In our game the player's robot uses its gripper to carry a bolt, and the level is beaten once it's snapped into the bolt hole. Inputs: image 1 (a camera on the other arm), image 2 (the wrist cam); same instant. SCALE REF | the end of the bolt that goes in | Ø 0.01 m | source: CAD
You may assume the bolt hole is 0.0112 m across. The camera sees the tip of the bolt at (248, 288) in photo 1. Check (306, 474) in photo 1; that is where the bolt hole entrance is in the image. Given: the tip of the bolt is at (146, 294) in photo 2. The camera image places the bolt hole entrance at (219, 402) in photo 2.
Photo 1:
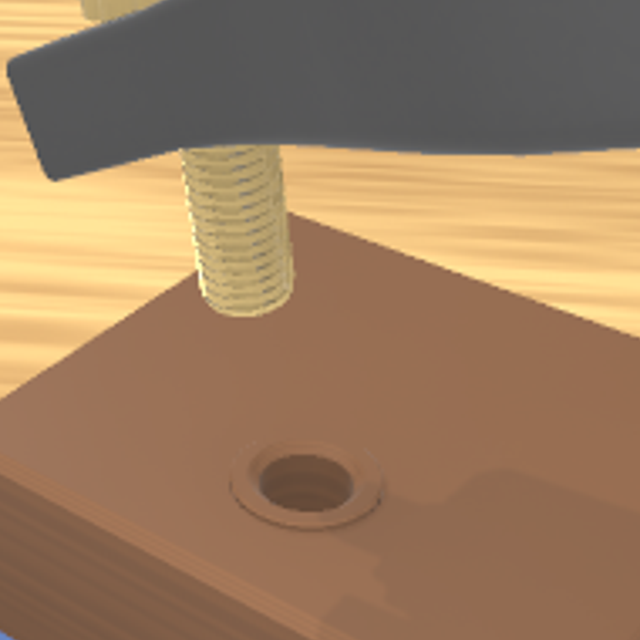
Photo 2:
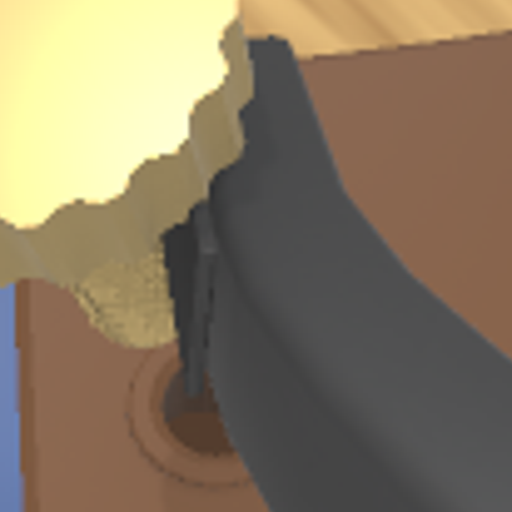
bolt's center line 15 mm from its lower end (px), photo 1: (233, 173)
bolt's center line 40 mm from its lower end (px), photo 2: (36, 77)
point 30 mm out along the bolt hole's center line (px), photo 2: (251, 311)
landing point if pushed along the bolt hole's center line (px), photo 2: (135, 382)
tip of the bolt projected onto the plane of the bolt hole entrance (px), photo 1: (244, 498)

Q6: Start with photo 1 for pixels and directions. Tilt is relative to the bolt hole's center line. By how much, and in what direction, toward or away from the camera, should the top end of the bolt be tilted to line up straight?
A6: 9° away from the camera

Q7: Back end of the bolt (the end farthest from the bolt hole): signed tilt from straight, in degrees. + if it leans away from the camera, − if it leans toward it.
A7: -9°

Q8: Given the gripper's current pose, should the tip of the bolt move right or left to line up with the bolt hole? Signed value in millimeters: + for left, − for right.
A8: -7.0

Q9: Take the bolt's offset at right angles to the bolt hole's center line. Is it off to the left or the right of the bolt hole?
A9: left

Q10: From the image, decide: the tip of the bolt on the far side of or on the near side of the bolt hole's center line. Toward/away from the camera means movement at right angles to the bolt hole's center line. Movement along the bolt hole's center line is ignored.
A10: near side

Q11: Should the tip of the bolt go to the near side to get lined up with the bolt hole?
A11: no

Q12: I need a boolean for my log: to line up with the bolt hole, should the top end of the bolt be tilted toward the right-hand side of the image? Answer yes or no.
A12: yes
